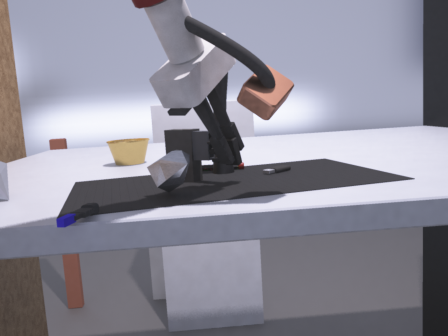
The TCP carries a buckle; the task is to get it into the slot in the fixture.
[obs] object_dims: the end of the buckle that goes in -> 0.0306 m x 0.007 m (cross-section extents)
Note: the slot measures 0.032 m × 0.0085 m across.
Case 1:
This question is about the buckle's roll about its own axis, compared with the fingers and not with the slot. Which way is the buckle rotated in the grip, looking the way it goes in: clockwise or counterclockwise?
clockwise
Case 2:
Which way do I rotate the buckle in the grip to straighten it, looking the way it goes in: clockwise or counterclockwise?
counterclockwise
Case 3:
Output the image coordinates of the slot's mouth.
[211, 145]
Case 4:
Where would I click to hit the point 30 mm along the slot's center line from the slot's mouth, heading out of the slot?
[230, 145]
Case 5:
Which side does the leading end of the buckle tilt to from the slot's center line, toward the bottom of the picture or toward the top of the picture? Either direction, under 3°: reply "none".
none
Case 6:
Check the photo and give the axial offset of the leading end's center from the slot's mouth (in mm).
0.7 mm
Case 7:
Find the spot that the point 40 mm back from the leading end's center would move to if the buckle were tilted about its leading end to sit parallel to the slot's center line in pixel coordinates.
[237, 151]
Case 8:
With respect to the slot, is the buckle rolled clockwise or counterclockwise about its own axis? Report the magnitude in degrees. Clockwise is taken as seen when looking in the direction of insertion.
Counterclockwise, 17°
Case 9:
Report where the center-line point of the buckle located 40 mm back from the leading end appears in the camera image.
[237, 151]
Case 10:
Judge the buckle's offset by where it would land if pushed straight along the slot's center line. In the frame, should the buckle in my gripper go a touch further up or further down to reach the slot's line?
up
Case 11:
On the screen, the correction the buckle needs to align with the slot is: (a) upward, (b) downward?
(a) upward
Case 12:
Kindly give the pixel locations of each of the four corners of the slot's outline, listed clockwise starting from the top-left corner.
[208, 133], [212, 132], [214, 157], [209, 158]
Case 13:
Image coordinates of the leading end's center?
[211, 151]
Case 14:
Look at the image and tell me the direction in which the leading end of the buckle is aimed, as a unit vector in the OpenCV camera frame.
[-0.81, -0.03, 0.59]
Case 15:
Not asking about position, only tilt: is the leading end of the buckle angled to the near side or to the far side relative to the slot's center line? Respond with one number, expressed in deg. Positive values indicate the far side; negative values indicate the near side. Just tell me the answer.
0
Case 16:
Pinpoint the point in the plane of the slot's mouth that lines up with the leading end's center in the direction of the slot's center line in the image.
[210, 151]
